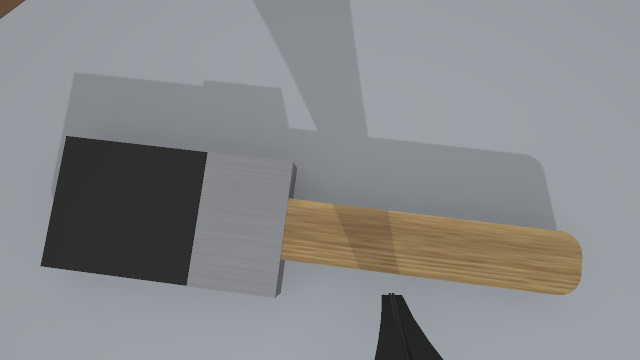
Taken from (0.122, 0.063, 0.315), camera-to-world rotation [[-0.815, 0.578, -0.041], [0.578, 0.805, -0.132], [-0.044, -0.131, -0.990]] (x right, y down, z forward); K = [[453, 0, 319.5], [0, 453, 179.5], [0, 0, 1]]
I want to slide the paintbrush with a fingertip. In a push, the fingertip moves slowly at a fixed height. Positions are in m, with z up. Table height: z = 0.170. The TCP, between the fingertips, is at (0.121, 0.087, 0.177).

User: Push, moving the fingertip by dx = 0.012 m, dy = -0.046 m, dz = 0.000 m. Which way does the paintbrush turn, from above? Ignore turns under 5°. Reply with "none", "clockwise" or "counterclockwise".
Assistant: counterclockwise

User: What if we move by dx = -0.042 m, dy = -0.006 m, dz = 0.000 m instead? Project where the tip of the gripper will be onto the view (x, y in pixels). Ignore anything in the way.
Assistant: (493, 204)
